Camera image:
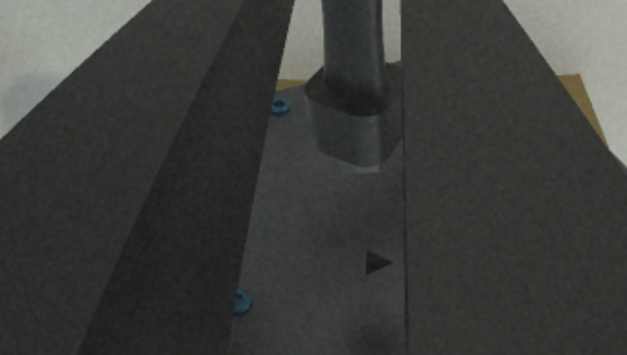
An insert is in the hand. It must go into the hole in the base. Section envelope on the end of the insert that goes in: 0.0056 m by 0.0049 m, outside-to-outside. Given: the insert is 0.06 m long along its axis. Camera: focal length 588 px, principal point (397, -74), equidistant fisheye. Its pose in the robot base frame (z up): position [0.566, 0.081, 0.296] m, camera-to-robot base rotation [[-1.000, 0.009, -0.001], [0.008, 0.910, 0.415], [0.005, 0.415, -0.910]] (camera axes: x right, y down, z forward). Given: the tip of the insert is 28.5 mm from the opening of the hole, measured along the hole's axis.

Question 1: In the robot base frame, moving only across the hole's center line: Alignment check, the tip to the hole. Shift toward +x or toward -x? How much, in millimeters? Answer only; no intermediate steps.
-x, 1.3 mm
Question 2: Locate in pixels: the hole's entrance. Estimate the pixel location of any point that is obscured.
(375, 262)
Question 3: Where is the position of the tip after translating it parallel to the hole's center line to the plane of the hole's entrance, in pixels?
(368, 262)
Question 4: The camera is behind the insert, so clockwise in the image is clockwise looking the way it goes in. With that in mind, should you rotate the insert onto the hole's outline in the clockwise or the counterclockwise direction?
Rotate it in the counterclockwise direction.
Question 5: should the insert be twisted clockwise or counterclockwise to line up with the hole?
counterclockwise
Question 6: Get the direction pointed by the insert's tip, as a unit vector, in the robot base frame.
[0.00, 1.00, 0.00]
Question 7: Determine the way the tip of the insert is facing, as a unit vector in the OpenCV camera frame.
[0.01, 0.91, 0.42]
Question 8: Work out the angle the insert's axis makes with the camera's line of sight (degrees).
42 deg
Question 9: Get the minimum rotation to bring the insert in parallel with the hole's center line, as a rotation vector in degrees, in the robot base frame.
[0, 0, 0]
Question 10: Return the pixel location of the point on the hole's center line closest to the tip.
(369, 165)
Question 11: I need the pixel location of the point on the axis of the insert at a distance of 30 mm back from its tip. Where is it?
(351, 5)
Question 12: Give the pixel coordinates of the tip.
(361, 165)
